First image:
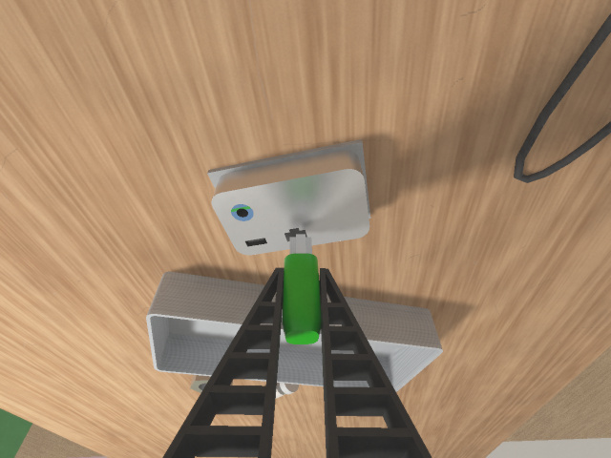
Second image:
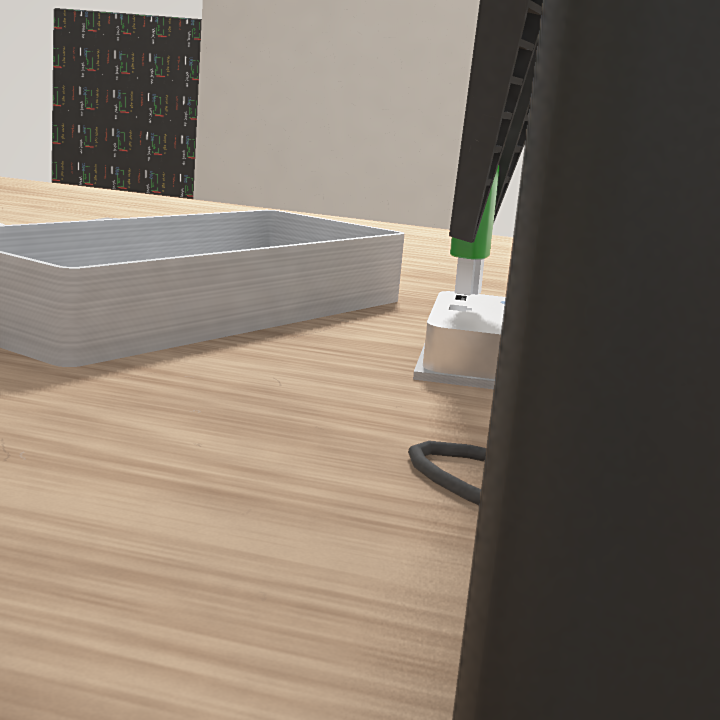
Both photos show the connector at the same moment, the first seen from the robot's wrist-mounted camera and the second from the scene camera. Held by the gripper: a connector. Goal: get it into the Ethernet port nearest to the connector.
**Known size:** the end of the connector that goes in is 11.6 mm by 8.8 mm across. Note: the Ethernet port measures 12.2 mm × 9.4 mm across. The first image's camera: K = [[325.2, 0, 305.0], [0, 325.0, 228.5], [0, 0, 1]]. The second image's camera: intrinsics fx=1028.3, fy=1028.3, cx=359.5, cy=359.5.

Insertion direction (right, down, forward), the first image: [-0.01, -0.69, 0.73]
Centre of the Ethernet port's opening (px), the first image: (296, 235)
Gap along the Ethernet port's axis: 7.4 mm
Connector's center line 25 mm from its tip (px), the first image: (301, 277)

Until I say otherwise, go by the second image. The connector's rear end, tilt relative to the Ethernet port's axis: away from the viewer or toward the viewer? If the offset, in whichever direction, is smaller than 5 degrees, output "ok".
ok
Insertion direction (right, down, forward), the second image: [-0.09, 0.96, 0.25]
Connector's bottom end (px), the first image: (300, 240)
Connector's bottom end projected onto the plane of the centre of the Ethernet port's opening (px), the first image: (300, 231)
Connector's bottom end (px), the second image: (466, 292)
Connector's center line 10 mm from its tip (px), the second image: (468, 268)
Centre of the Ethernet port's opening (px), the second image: (457, 307)
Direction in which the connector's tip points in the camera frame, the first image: [-0.02, -0.70, 0.72]
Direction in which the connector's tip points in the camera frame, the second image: [-0.07, 0.96, 0.26]
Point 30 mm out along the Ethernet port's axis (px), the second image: (466, 235)

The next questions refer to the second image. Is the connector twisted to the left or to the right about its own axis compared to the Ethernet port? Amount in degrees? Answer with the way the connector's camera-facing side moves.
13.5 degrees left
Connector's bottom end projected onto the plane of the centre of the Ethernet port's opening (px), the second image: (464, 310)

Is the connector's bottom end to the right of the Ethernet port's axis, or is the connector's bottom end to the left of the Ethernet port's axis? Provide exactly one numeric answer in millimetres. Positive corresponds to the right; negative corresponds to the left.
2.7
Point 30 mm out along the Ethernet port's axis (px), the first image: (295, 277)

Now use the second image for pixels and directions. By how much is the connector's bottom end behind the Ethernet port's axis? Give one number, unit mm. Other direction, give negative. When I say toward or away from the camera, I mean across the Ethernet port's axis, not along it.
-3.4

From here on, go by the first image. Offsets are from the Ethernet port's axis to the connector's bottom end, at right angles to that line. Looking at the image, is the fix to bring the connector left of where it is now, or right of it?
The fix is to bring it left.
